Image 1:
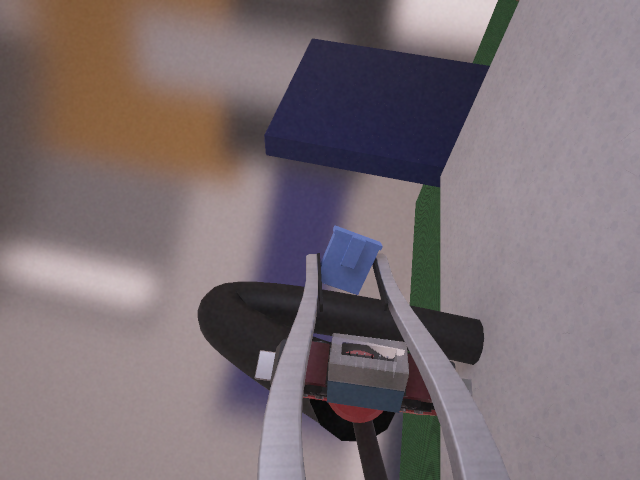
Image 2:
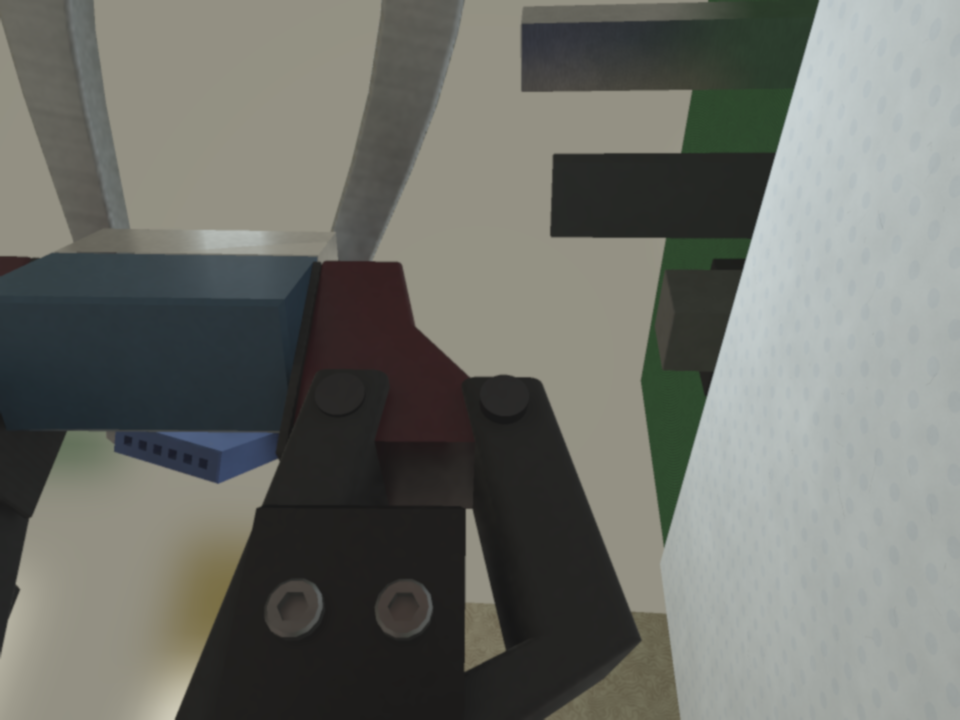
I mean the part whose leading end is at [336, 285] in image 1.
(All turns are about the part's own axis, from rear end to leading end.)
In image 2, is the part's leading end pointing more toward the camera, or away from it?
Toward
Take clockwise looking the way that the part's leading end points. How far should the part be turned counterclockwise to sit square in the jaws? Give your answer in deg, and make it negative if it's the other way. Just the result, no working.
1
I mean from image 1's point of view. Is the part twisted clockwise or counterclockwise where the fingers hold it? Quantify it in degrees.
Clockwise, 1 degree
